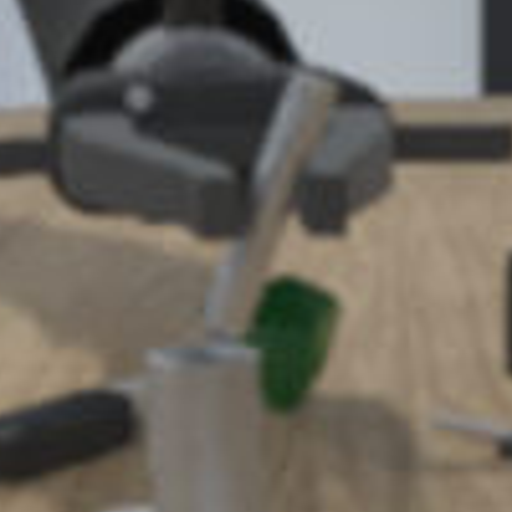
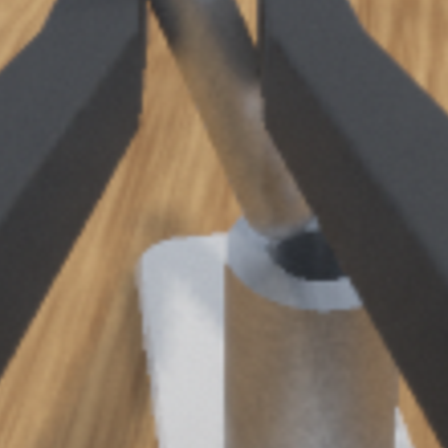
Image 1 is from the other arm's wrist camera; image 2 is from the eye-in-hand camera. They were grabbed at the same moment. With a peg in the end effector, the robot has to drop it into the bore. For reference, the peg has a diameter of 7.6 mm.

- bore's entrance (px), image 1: (202, 355)
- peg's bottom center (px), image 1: (217, 340)
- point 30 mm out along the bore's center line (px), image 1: (196, 172)
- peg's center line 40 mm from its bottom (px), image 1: (304, 112)
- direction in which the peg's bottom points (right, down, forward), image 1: [-0.34, 0.88, 0.33]
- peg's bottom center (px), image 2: (291, 231)
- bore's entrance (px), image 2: (317, 249)
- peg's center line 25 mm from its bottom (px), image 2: (199, 17)
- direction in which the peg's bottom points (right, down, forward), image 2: [0.37, 0.87, 0.33]
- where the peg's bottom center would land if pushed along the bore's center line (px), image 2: (291, 249)
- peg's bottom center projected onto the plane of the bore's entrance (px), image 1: (218, 354)
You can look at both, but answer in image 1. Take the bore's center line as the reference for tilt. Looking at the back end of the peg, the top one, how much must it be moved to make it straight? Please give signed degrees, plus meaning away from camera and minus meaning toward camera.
+1.6°
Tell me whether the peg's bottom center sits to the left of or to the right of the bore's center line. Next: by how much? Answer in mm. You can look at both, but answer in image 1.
right, 2.6 mm
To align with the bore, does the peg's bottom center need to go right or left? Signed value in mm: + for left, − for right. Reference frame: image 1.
2.6
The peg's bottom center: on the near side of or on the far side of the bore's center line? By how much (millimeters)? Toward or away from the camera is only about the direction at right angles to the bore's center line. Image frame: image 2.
near side, 0.3 mm
